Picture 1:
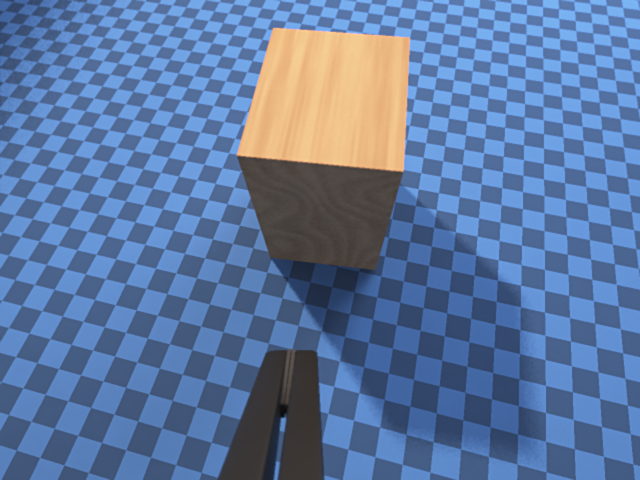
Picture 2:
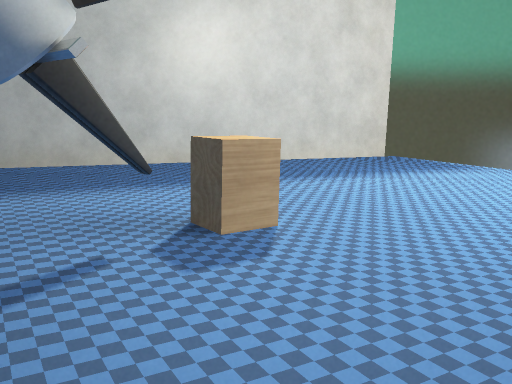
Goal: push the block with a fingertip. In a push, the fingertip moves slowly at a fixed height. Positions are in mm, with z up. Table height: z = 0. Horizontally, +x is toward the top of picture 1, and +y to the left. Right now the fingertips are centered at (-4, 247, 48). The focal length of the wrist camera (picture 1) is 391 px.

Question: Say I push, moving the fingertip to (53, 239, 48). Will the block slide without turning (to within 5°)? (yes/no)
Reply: yes
